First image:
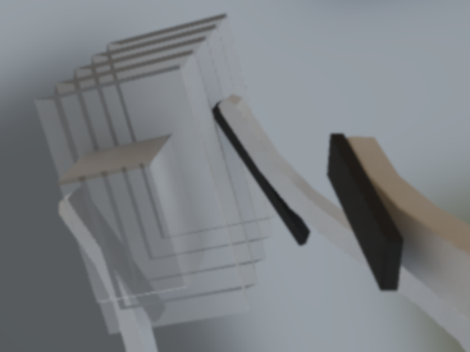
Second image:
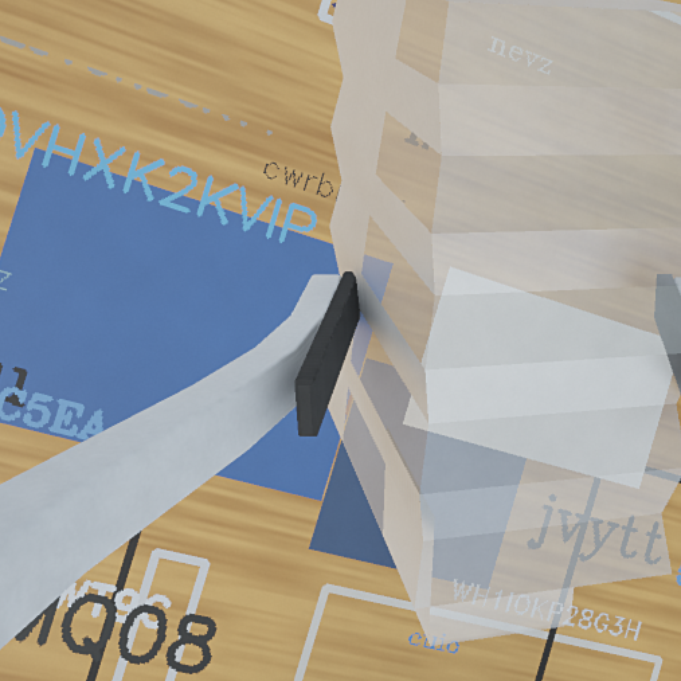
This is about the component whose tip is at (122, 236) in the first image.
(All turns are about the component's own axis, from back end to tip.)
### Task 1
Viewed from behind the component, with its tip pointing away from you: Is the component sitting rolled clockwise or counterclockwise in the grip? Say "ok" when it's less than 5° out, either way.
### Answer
counterclockwise

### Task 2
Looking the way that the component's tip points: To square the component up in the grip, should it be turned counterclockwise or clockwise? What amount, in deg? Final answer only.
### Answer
18.9° clockwise

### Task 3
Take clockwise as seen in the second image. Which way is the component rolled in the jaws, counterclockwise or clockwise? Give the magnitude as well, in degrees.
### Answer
18.9° counterclockwise

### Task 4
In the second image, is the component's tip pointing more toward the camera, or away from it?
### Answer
away
